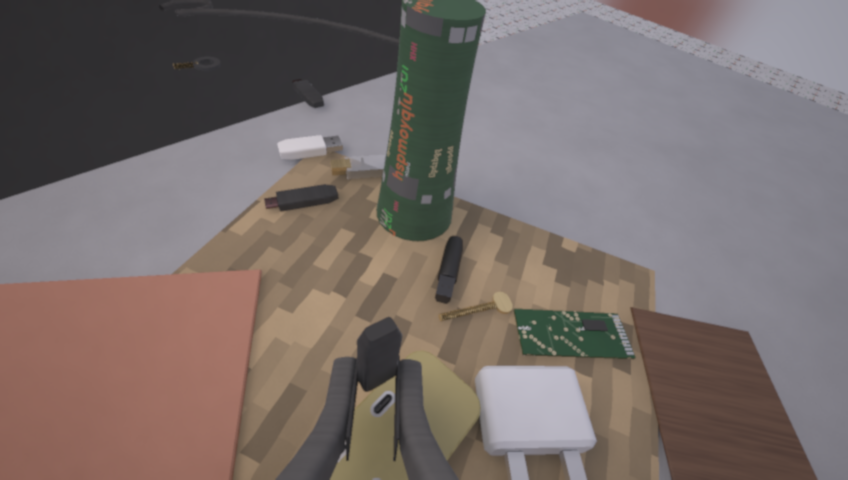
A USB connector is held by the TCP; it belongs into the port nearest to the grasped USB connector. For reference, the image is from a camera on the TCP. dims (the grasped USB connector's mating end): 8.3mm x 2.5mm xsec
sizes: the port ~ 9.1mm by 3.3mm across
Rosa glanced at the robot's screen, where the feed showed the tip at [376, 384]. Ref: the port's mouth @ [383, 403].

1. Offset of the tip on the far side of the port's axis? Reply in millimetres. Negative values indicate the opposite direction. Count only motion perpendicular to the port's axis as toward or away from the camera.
2
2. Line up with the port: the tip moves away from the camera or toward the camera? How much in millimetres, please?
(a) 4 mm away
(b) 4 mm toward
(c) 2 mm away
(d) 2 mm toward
d
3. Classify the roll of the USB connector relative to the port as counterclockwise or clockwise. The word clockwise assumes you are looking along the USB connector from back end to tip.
Clockwise
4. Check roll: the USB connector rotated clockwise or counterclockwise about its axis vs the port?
Clockwise
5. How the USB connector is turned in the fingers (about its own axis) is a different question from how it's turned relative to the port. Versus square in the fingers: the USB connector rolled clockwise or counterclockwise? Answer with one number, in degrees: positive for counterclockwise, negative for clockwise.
32
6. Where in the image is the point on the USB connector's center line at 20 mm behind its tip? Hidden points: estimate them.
[378, 361]
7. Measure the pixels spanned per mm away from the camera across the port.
2.7
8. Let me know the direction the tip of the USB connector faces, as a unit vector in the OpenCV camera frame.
[-0.12, 0.66, 0.75]
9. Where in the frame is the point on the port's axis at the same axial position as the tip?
[384, 389]
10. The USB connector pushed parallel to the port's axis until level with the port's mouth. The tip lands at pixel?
[375, 398]
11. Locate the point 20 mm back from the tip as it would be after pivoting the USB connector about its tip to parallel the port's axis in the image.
[378, 361]
